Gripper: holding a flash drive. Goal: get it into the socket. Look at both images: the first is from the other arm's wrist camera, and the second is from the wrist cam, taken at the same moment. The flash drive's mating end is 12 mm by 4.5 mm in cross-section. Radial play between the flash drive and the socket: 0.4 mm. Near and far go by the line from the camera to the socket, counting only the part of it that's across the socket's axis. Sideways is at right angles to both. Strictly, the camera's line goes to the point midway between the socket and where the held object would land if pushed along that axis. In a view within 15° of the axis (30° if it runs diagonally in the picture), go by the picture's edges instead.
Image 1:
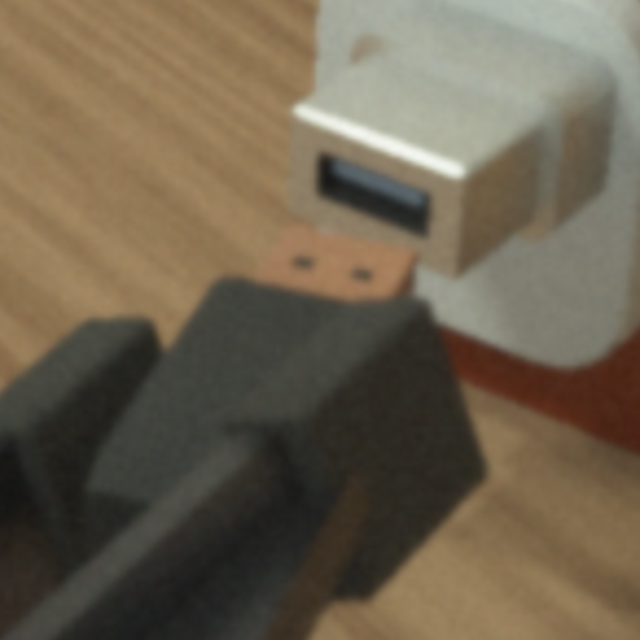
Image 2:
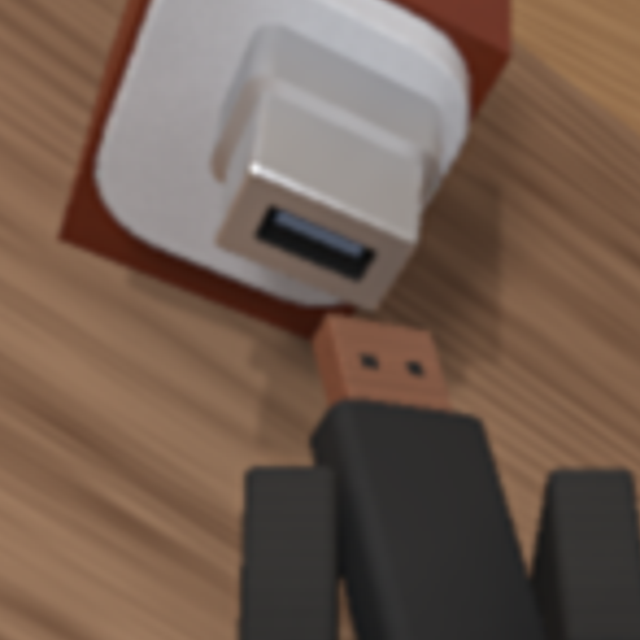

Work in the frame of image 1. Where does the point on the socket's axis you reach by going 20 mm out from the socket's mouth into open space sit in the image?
(243, 289)
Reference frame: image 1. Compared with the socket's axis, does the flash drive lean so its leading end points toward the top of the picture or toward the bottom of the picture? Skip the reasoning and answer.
Up
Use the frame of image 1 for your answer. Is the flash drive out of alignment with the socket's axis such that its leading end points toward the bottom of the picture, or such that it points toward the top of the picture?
Up
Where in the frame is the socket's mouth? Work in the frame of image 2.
(315, 245)
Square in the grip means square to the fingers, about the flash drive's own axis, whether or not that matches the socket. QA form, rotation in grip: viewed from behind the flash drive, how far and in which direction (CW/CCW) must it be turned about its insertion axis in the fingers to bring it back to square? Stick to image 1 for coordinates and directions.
25° CCW
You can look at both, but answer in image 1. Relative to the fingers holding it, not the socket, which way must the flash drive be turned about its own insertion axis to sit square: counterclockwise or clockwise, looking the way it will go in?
Counterclockwise
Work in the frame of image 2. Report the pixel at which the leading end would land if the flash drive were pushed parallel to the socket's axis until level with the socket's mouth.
(378, 253)
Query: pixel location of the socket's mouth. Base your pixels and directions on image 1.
(372, 194)
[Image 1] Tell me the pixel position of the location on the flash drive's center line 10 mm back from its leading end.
(315, 316)
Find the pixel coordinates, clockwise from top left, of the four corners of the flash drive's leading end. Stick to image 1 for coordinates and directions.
(287, 222), (419, 249), (416, 292), (286, 264)
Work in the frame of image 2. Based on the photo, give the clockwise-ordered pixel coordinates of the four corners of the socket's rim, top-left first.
(269, 203), (379, 251), (359, 284), (251, 238)
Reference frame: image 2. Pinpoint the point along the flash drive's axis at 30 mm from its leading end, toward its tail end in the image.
(437, 581)
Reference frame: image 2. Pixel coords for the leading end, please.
(371, 335)
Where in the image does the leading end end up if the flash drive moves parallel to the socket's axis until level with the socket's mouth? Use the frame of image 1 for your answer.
(432, 196)
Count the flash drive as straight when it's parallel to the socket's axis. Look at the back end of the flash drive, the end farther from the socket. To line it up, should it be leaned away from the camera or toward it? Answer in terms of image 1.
Away
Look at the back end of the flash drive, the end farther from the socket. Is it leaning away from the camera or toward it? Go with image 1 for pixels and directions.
Toward it
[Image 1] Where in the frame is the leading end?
(351, 257)
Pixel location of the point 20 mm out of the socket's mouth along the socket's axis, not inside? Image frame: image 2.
(299, 377)
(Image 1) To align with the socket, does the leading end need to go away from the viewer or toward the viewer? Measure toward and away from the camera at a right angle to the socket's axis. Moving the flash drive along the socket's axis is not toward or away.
Away
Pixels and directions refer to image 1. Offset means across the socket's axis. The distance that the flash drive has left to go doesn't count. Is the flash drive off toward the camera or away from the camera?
toward the camera
